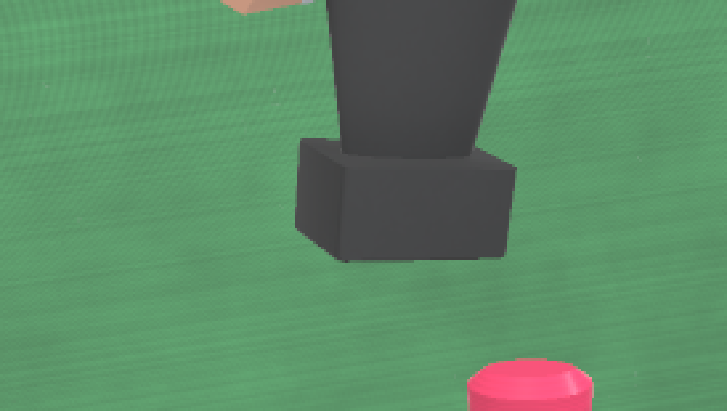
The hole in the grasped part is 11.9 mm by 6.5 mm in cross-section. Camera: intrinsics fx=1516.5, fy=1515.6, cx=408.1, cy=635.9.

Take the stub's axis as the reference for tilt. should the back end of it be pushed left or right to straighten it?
left
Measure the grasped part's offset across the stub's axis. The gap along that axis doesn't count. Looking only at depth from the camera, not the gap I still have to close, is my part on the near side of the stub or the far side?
It's on the far side.
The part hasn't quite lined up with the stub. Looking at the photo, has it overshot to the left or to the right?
It has overshot to the left.
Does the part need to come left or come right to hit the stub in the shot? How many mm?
Right, 12 mm
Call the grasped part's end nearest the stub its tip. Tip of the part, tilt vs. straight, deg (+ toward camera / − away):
12°
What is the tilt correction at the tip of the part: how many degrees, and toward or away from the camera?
12° away from the camera
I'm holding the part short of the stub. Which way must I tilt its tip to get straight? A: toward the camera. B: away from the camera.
B
